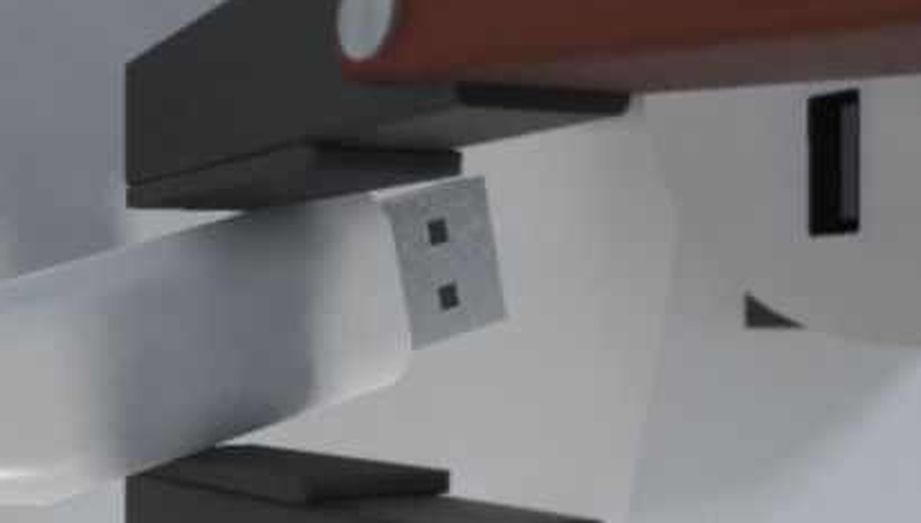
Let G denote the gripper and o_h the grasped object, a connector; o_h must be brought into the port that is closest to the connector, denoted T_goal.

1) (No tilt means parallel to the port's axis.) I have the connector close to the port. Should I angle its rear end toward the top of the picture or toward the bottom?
Top
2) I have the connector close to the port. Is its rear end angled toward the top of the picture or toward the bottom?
Bottom
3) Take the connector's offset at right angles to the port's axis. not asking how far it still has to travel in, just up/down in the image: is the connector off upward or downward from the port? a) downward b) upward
a
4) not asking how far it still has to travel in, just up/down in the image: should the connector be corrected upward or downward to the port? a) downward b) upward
b
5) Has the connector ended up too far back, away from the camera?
Yes
